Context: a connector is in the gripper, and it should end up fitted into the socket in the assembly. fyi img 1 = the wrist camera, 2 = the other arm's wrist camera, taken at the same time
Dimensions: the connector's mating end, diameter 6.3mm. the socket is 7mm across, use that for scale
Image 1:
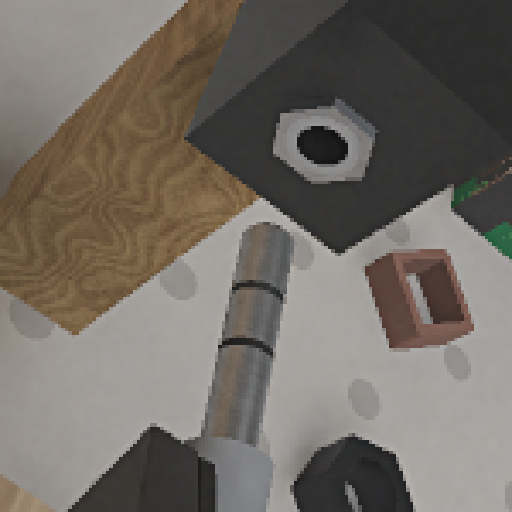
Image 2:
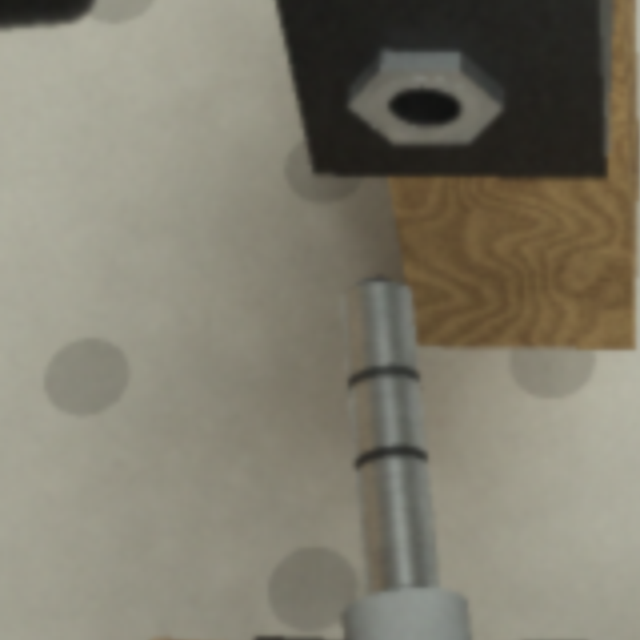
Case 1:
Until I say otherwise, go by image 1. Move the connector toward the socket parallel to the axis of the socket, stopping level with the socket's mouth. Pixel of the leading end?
[303, 131]
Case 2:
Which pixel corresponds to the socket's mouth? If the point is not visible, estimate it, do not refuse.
[322, 146]
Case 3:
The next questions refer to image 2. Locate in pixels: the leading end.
[375, 287]
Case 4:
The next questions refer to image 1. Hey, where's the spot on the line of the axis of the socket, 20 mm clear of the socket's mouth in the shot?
[288, 254]
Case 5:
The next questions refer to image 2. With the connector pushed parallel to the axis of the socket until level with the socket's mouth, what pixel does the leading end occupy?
[390, 107]
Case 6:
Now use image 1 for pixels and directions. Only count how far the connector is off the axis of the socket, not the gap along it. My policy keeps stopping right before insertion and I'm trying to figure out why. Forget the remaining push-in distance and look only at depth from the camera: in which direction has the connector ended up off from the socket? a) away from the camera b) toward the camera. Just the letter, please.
b
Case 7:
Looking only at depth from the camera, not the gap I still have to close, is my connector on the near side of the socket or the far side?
It's on the near side.
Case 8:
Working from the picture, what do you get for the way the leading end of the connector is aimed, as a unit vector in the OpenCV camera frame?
[0.18, -0.89, 0.41]
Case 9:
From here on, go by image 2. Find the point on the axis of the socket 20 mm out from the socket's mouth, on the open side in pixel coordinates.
[411, 297]
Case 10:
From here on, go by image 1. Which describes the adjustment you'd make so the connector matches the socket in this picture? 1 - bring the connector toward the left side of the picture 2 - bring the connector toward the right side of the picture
2
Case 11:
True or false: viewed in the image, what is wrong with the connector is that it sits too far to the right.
False
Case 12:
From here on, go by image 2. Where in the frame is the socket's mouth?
[425, 107]
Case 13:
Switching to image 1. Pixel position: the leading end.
[269, 233]
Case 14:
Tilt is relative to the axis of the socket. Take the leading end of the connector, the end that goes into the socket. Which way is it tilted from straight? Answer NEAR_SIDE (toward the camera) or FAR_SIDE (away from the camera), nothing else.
NEAR_SIDE
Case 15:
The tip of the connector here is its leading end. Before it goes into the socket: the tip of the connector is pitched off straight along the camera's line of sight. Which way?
Toward the lens
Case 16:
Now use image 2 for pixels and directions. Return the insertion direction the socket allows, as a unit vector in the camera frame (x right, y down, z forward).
[0.03, -0.84, 0.54]
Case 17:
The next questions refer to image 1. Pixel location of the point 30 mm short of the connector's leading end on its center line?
[225, 458]
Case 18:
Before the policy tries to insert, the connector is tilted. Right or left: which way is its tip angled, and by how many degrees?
Left, 6 degrees
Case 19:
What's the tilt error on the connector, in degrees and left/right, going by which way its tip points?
6° left
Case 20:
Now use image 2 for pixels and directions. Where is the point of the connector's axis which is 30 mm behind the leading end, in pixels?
[405, 609]
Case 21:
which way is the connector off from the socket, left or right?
left
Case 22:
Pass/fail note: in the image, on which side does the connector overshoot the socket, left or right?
Left
